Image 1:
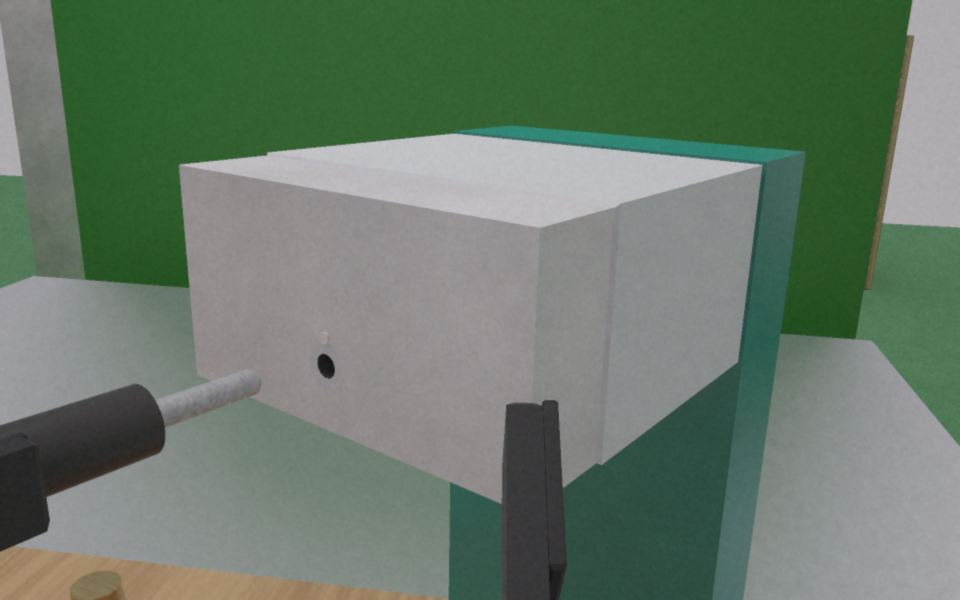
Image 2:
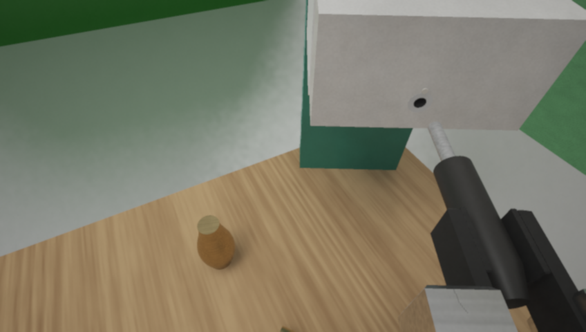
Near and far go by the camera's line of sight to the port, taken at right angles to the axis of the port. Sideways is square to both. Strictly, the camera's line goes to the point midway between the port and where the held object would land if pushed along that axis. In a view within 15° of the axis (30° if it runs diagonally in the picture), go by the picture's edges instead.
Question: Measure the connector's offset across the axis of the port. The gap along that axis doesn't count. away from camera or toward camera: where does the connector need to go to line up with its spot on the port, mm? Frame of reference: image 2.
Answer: away from camera, 1.6 mm
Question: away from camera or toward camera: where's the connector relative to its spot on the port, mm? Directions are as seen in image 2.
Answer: toward camera, 1.6 mm
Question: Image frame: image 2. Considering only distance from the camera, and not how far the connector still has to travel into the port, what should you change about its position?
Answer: Move it farther from the camera
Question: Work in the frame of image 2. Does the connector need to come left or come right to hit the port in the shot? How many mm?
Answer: Left, 1.2 mm
